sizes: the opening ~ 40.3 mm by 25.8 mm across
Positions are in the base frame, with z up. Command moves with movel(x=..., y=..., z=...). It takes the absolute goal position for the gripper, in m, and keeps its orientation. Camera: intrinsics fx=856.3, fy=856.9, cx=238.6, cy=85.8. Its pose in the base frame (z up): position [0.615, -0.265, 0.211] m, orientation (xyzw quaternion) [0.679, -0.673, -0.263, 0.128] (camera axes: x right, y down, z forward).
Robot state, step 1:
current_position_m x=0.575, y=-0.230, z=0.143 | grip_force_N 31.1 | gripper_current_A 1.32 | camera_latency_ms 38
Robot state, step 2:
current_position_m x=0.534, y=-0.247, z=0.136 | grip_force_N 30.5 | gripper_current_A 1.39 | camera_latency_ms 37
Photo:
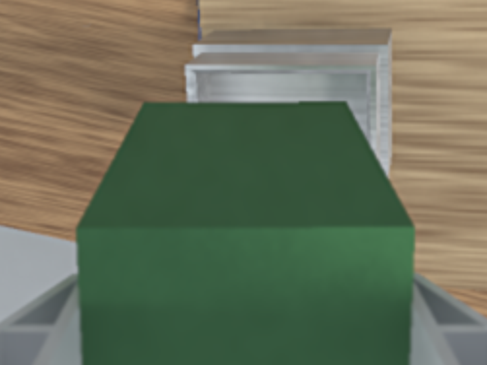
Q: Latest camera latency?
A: 37 ms
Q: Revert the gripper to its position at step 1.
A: movel(x=0.575, y=-0.230, z=0.143)
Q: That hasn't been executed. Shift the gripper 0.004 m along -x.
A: movel(x=0.530, y=-0.247, z=0.136)
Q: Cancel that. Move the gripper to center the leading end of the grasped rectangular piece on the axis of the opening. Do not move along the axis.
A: movel(x=0.530, y=-0.247, z=0.137)
